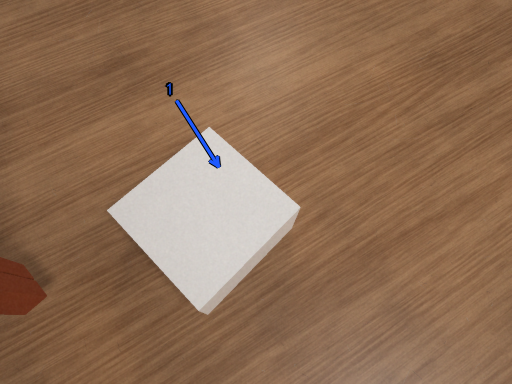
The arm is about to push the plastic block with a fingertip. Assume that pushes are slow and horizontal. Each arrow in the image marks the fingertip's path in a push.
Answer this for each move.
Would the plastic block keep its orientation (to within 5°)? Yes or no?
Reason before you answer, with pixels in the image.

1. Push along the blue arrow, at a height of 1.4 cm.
Center of mass: (208, 220)
Path: (177, 101) to (218, 165)
Looking along the push, its line passes 2.0 cm left of the center of mass.
Pushing on the left turns it clockwise.
Answer: No
